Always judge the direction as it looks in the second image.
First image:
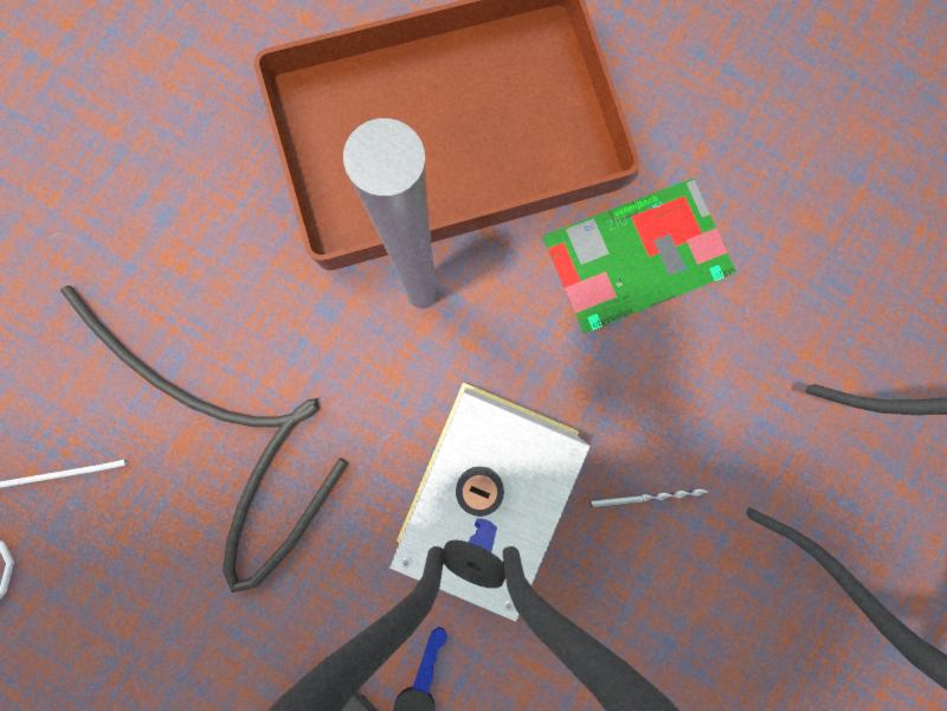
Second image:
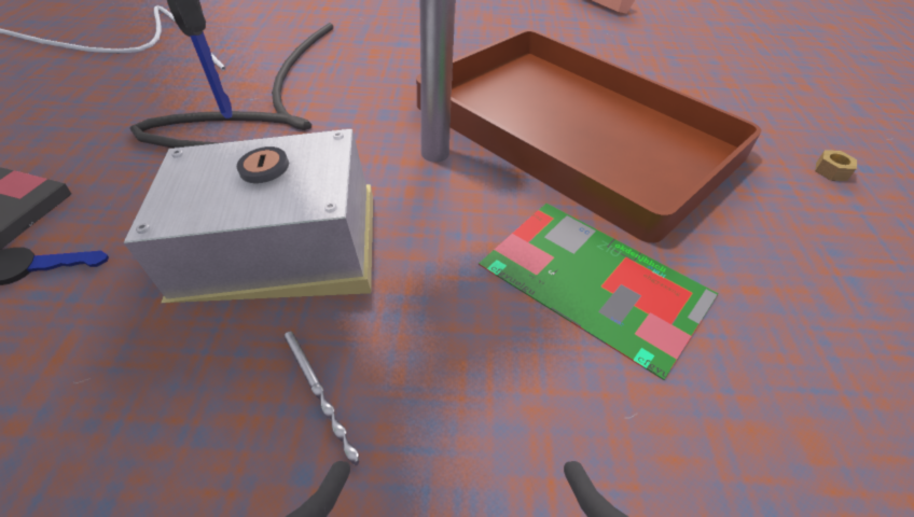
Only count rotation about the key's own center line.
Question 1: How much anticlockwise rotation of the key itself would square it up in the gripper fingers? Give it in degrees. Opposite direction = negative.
21.7
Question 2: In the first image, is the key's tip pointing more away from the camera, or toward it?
away
